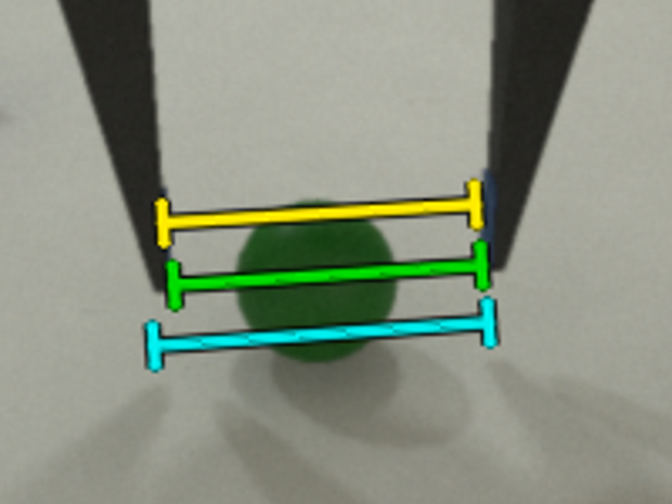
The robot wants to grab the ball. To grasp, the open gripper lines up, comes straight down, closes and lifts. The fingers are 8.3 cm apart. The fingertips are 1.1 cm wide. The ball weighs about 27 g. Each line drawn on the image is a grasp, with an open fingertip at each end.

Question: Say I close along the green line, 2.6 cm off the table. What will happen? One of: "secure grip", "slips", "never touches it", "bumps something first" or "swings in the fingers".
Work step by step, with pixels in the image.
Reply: Open fingertips: (174, 285) and (481, 265)
Way in: clear.
The fingers overlap it by 1.8 cm from their tips.
Width at the pads: 4.2 cm
Once gripped, the pads press on it about 10° from head-on.
Weight: about 27 g
Center of mass: (316, 281), 0.4 cm horizontally from the middle of where it's gripped
The pads can hold that.
Answer: secure grip
